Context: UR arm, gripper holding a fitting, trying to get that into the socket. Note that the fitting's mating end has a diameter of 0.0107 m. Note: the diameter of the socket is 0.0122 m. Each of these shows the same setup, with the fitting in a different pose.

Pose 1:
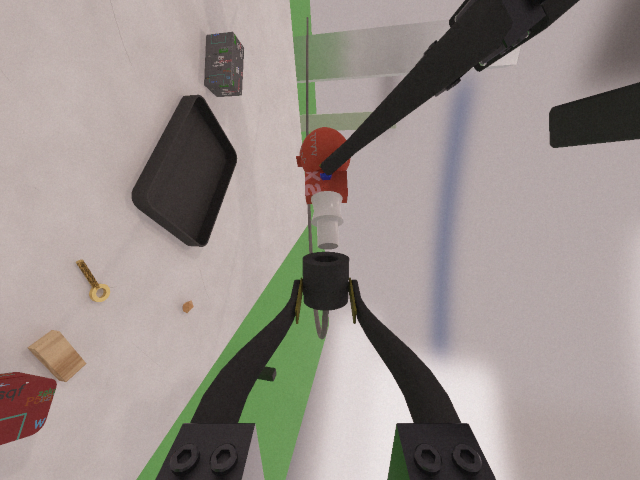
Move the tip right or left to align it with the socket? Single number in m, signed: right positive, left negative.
-0.0012

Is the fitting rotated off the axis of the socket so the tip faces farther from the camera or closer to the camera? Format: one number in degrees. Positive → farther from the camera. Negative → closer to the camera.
-34

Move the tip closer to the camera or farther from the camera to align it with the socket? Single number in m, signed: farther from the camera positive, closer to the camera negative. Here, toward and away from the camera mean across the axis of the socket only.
+0.0042

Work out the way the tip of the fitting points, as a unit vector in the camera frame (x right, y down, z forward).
[0.03, 0.96, -0.29]

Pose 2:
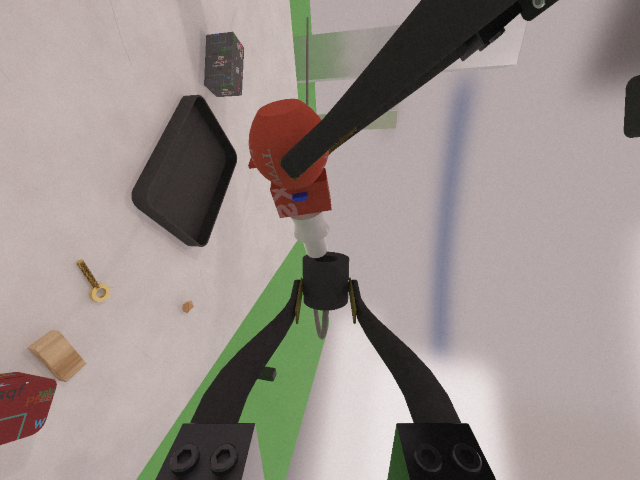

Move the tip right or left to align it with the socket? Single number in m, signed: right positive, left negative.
+0.0044

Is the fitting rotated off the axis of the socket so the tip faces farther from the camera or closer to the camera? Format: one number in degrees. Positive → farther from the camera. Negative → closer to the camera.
+29

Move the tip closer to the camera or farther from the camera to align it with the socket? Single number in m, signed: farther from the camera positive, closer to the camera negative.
+0.0059

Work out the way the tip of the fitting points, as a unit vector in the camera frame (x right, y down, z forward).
[0.16, 0.69, 0.71]

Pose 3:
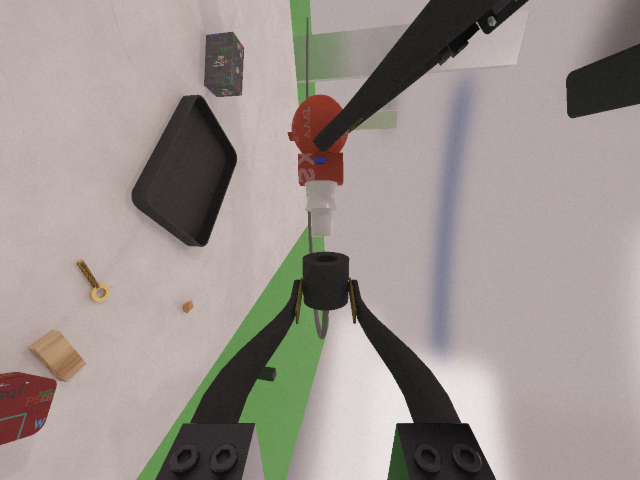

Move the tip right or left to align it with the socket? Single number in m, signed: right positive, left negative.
+0.0020

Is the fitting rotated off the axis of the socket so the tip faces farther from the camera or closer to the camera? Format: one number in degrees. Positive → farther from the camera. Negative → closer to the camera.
-14

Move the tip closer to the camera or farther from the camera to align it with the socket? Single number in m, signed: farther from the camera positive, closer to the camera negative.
-0.0001

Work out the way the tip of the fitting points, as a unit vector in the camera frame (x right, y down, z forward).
[0.02, 1.00, 0.06]

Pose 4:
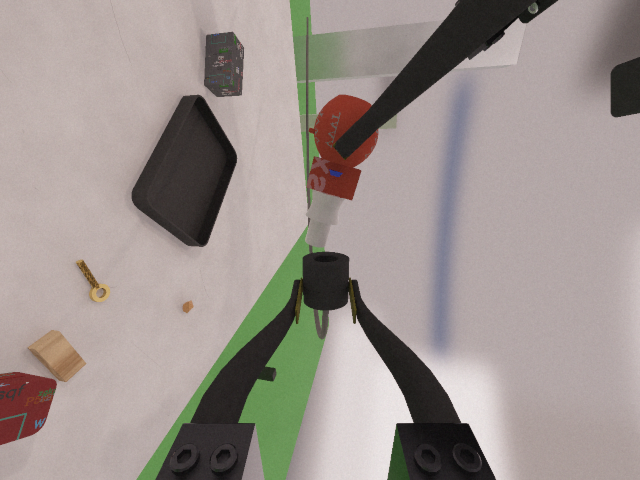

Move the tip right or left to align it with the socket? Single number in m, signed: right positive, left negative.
+0.0054

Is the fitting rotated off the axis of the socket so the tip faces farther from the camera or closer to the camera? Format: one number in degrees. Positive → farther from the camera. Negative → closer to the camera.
+4

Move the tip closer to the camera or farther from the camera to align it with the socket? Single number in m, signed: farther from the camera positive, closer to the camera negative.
+0.0016

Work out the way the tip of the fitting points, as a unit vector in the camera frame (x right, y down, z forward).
[-0.27, 0.90, 0.34]

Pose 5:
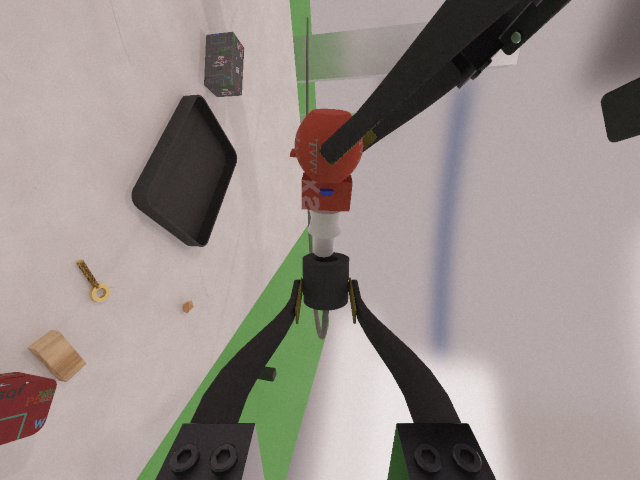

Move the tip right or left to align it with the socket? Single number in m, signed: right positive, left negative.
+0.0013

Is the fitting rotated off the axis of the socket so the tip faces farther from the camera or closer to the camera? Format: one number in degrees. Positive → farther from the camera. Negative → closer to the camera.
+19

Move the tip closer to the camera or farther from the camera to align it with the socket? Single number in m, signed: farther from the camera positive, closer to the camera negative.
-0.0028

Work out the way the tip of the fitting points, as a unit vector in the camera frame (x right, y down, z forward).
[-0.05, 0.81, 0.58]

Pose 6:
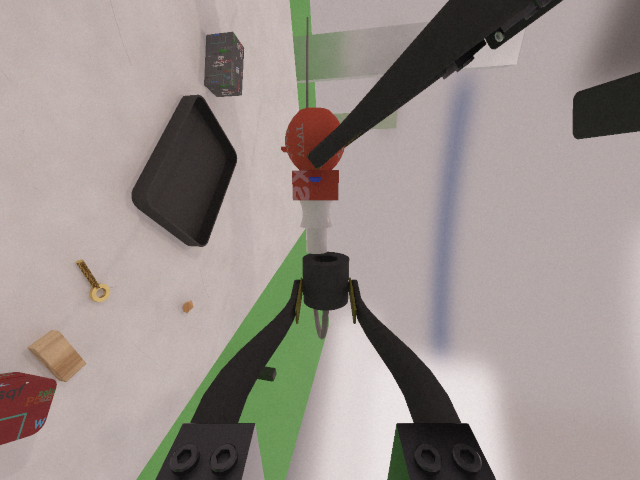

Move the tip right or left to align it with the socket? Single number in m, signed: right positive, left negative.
+0.0046

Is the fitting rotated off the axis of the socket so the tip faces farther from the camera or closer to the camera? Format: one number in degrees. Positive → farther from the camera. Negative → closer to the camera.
-4

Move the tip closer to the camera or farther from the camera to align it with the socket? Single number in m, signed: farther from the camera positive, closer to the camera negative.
+0.0001

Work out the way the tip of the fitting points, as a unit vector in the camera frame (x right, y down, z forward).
[0.01, 0.97, 0.23]

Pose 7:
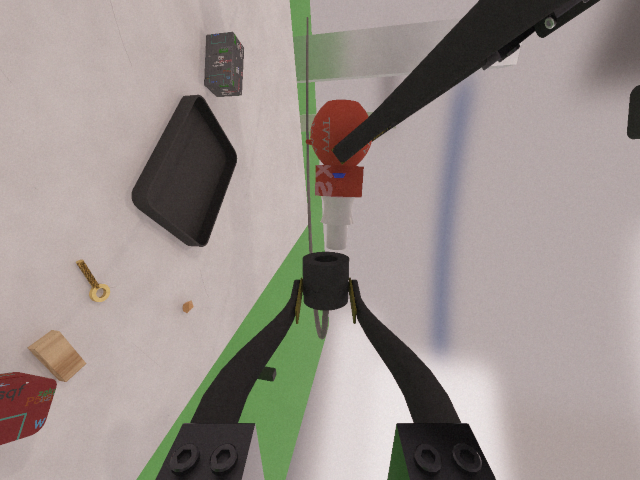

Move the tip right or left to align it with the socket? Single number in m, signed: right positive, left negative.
-0.0054

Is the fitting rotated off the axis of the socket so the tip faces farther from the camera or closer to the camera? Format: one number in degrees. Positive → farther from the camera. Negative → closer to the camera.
+1

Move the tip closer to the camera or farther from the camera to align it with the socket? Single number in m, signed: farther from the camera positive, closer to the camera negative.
-0.0004

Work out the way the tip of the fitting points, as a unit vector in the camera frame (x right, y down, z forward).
[-0.03, 0.95, 0.31]

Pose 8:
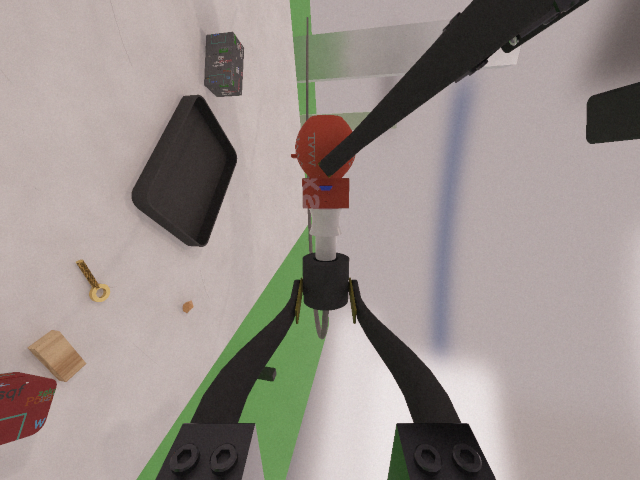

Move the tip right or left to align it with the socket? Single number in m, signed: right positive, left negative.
0.0000

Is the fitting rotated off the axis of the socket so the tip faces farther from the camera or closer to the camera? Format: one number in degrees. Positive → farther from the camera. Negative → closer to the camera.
0

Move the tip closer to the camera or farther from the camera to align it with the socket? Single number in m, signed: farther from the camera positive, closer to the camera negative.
0.0000

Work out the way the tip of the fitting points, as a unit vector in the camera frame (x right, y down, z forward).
[0.00, 0.96, 0.29]
